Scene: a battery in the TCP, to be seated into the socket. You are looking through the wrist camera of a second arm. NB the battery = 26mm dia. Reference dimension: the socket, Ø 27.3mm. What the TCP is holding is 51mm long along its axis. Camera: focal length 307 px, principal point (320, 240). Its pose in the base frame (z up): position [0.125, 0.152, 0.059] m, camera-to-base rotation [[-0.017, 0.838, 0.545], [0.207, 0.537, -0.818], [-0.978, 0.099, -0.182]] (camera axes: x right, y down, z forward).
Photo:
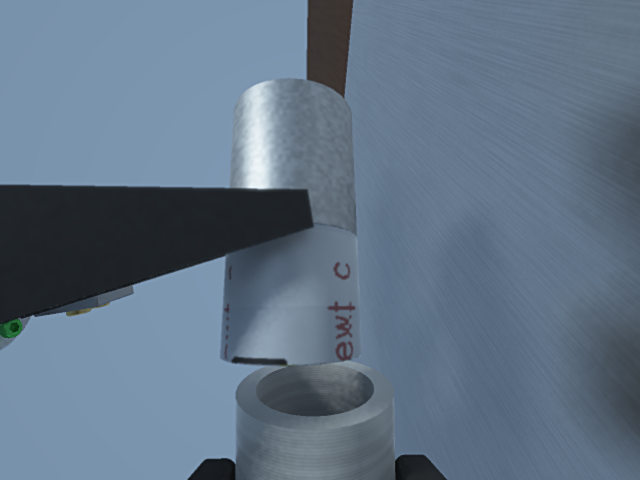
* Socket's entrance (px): (315, 384)
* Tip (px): (292, 355)
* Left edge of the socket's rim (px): (256, 386)
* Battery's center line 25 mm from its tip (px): (293, 226)
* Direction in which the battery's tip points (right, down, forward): [0.01, 0.97, -0.23]
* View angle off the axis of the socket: 67°
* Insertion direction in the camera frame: [0.01, 1.00, -0.03]
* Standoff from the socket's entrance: 1.18 cm
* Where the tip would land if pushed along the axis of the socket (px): (292, 419)
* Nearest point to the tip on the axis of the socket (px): (314, 333)

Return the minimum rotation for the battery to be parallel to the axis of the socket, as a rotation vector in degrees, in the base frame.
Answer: [0, 2, -11]

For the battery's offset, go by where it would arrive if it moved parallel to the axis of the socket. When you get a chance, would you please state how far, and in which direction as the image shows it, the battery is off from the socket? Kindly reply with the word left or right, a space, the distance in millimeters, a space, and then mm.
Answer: left 4.7 mm

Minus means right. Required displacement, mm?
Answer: -4.7 mm

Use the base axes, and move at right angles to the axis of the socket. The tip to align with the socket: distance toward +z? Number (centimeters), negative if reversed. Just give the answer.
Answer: -0.65

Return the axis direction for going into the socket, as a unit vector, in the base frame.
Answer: [0.82, 0.56, 0.10]

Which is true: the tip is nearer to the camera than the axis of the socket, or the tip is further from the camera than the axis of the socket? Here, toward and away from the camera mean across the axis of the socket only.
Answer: Nearer

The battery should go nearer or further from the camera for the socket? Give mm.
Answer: Further, 14.5 mm.

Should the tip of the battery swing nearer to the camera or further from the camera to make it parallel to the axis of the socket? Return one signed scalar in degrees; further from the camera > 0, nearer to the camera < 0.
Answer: 11
